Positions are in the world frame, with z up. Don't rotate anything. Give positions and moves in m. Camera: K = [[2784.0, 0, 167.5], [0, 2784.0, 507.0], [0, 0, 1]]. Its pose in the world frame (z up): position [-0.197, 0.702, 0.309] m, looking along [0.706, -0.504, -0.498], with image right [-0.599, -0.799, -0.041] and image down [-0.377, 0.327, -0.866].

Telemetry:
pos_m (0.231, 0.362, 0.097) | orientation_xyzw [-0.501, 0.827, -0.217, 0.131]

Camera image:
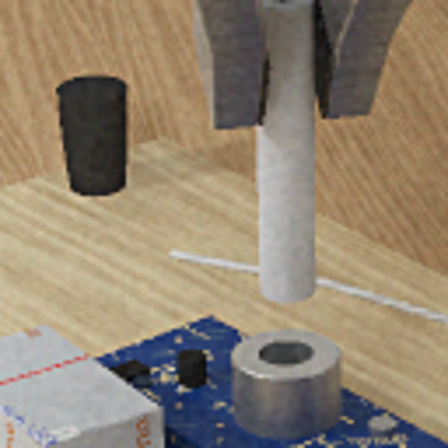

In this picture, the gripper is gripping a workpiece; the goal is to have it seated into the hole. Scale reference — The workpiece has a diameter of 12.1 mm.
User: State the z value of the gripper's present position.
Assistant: 0.097
